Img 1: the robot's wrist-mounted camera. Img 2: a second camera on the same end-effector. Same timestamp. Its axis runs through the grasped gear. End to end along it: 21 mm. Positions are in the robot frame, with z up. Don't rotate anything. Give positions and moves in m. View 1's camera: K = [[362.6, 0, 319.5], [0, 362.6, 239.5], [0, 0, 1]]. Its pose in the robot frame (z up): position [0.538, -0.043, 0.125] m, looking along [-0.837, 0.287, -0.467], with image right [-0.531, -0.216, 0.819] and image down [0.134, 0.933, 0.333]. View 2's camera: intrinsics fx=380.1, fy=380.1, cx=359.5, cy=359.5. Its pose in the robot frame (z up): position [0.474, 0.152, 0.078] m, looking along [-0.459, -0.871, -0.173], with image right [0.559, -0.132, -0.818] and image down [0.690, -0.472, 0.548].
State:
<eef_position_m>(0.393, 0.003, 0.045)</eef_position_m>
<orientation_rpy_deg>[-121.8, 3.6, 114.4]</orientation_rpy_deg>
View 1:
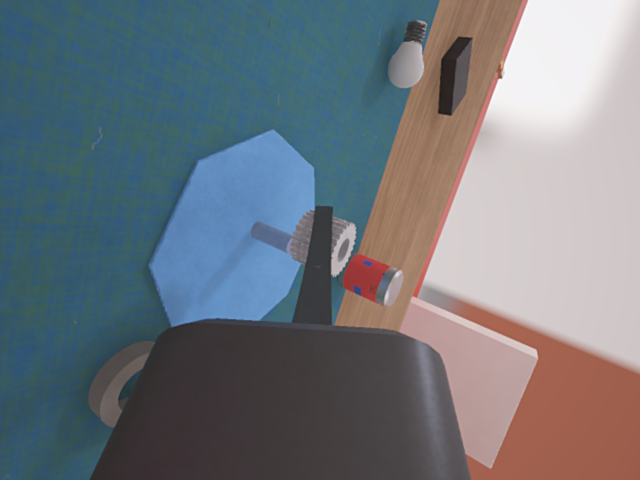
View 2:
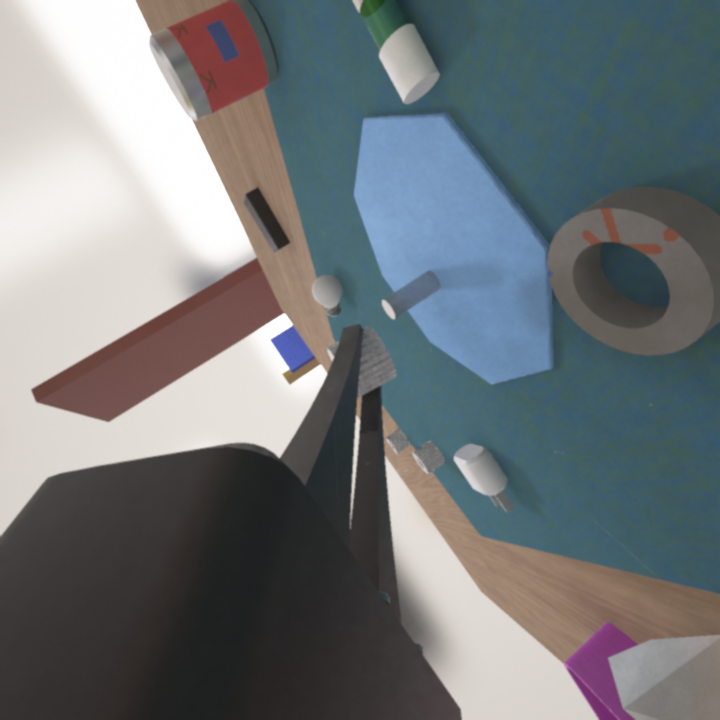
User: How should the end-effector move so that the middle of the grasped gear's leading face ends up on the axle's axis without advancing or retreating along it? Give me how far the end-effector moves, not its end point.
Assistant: (-0.010, 0.011, 0.000)
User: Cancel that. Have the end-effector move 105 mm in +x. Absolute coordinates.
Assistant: (0.498, 0.003, 0.045)
